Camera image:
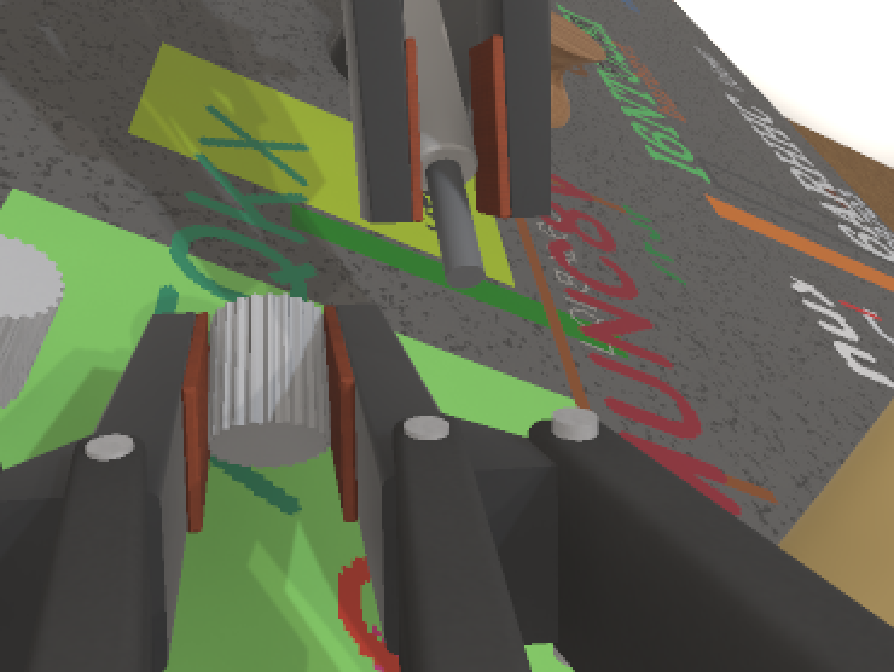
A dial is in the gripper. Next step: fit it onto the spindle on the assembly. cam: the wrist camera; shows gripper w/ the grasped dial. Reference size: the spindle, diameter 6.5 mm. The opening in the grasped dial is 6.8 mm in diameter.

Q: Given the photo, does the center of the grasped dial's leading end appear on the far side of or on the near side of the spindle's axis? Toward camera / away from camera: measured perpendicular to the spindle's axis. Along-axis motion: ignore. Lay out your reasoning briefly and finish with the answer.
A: Leading end at (268, 321), spindle at (465, 277)
Gap along the axis ≈ 7.6 mm
Pushed straight on, it lands at (267, 280)
Its miss has a component of 21.2 px to the near side
Scale that way ≈ 3.6 px/mm
Offset = 21.2 / 3.6 = 5.9 mm
Answer: Near side

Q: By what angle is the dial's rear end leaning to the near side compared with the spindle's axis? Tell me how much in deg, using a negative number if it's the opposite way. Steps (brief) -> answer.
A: Leading end at (268, 321)
10 mm back along its center line: (268, 383)
If it were straight, that would be at (270, 380)
The difference has a component of 3.3 px to the far side
At about 3.56 px/mm, that's 3.3 / 3.56 = 0.9 mm
Its rear end leans asin(0.9 / 10) = 5° that way, so its leading end points to the near side
Answer: -5

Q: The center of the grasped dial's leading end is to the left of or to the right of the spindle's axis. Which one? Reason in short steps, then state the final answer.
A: Leading end at (268, 321), spindle at (465, 277)
Gap along the axis ≈ 7.6 mm
Pushed straight on, it lands at (267, 280)
Its miss has a component of 197.3 px left
Scale that way ≈ 6.2 px/mm
Offset = 197.3 / 6.2 = 31.8 mm
Answer: Left
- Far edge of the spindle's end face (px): (465, 288)
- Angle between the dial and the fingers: 45°
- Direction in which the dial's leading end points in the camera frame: [-0.05, -0.77, 0.64]
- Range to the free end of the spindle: 16.2 cm
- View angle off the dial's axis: 63°
